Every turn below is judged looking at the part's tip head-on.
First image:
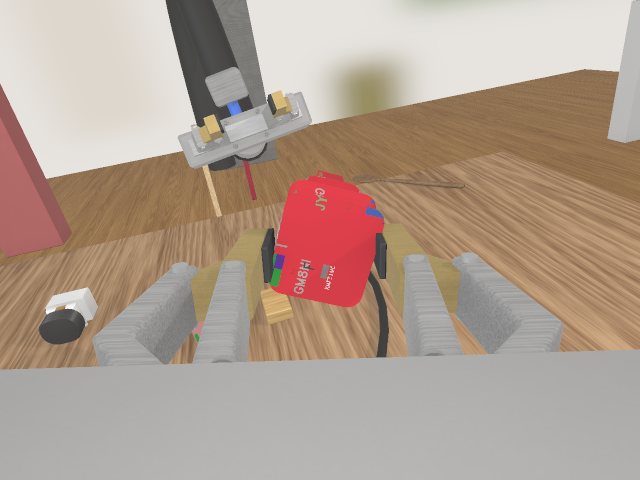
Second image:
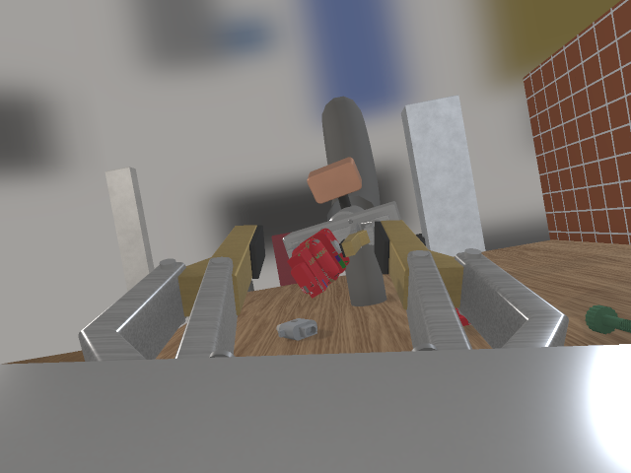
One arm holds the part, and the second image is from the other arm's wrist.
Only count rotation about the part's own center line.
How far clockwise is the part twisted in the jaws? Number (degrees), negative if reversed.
-16
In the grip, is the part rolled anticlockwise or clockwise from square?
Anticlockwise
